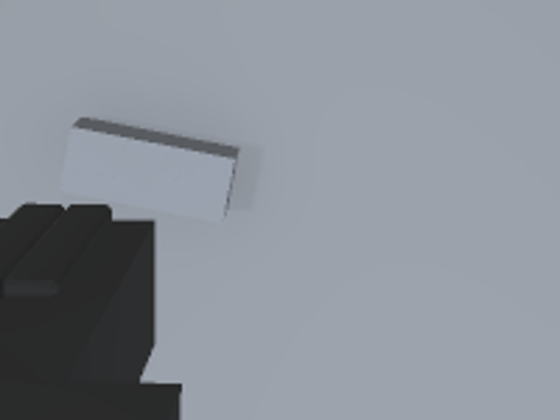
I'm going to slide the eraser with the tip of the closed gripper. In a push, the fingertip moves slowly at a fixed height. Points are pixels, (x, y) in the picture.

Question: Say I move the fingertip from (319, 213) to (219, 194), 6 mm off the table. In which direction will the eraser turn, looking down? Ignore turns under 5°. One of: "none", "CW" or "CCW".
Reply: none
